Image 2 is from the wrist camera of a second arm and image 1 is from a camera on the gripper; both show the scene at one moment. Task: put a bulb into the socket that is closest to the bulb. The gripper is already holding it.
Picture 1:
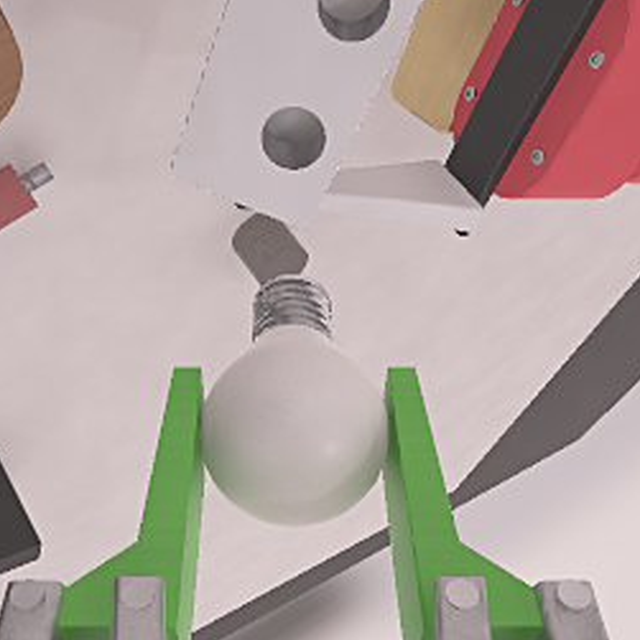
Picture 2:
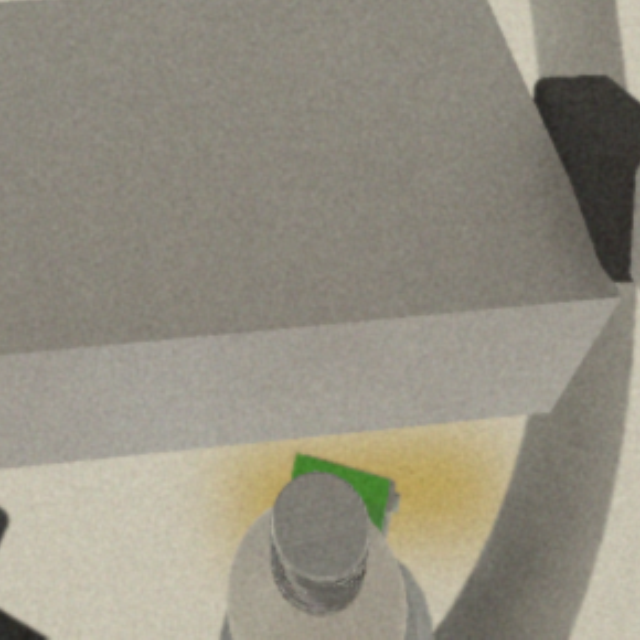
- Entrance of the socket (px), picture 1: (293, 139)
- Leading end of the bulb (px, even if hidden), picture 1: (291, 304)
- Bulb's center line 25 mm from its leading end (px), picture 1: (293, 385)
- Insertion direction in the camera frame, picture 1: [0.04, -0.68, 0.73]
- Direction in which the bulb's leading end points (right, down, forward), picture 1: [0.00, -0.73, 0.68]
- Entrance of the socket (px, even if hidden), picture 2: (305, 305)
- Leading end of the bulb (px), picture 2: (320, 523)
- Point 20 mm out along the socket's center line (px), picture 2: (294, 378)
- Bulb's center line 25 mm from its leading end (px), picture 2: (317, 575)
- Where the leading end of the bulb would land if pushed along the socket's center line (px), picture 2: (367, 334)
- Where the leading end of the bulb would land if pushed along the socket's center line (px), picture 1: (297, 166)

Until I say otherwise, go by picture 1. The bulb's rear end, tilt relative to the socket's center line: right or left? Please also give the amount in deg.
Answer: 2.3° right

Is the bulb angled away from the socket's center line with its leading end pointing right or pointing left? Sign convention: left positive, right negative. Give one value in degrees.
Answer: 2.3

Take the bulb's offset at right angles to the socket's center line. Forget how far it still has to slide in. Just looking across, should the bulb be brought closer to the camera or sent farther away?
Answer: closer

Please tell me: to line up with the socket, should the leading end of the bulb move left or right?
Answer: Left

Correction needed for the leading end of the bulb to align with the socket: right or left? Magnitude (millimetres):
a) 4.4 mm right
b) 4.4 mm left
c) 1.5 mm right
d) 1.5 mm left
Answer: d

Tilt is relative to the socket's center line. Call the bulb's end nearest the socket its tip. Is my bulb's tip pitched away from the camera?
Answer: No.

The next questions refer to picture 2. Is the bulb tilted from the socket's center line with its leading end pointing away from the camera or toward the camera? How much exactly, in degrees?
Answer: 2.2° away

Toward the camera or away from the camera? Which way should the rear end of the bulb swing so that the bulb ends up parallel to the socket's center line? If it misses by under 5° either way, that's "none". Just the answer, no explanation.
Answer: none
